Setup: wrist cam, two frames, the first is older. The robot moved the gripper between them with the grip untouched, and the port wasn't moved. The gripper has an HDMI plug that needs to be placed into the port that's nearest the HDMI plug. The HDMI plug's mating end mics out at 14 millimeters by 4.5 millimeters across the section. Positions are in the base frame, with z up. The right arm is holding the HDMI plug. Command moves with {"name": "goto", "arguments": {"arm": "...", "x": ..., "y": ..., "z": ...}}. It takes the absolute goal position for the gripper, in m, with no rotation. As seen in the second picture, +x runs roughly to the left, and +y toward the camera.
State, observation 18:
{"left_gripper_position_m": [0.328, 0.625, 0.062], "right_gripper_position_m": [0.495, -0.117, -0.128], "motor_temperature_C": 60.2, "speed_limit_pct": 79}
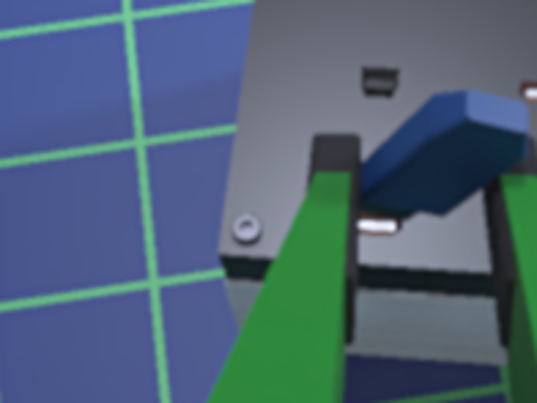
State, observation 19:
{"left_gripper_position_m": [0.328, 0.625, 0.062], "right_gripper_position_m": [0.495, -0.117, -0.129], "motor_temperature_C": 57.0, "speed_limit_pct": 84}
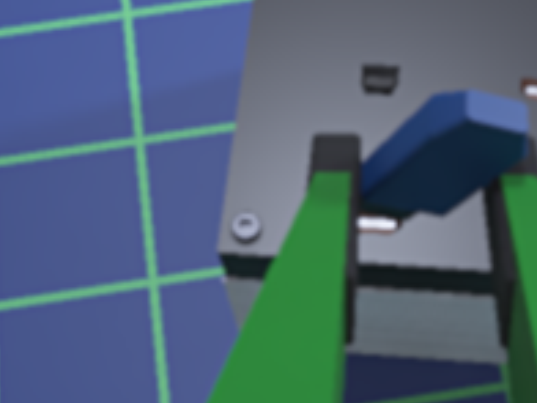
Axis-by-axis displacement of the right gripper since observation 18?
[0.000, 0.000, -0.001]
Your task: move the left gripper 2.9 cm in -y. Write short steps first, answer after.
Now at [0.328, 0.625, 0.062]
Move by [0.000, -0.029, 0.000]
x: 0.328 + 0.000 = 0.328
y: 0.625 - 0.029 = 0.596
z: 0.062 + 0.000 = 0.062
So: {"name": "goto", "arguments": {"arm": "left", "x": 0.328, "y": 0.596, "z": 0.062}}
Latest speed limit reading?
84%
